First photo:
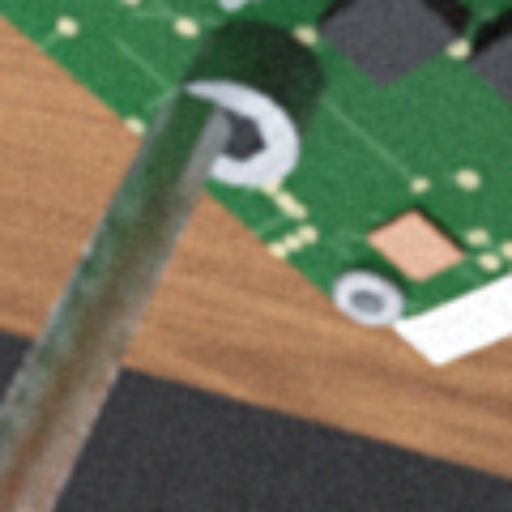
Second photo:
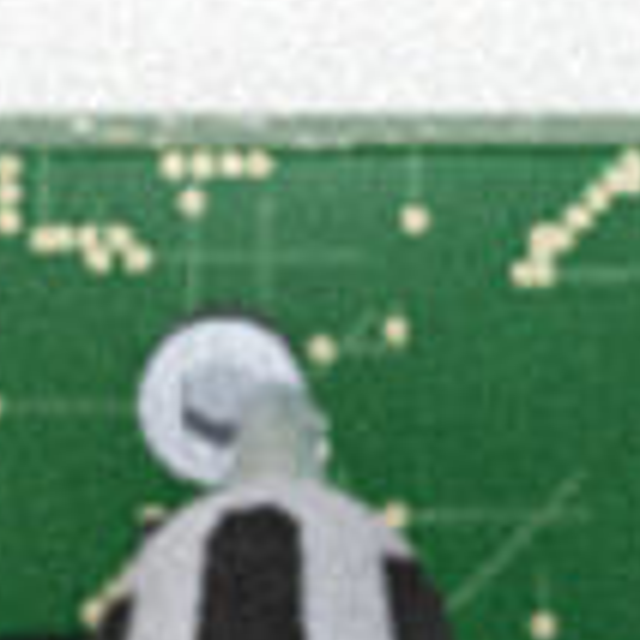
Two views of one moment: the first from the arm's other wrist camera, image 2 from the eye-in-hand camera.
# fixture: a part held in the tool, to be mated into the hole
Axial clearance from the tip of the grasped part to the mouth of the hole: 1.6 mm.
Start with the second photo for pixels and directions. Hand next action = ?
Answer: Shift the part 4 mm to the left and 1 mm toward the top of the picture. Then push it straight in.
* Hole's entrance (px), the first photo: (230, 134)
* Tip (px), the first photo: (197, 114)
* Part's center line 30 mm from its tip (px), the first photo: (50, 408)
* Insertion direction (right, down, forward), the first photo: [0.43, -0.64, 0.64]
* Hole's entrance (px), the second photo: (221, 402)
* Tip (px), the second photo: (275, 420)
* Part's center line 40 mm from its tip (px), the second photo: (275, 607)
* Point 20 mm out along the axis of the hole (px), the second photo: (214, 479)
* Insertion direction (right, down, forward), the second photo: [-0.04, 0.05, 1.00]
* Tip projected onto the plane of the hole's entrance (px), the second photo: (275, 414)
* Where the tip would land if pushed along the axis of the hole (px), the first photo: (204, 101)
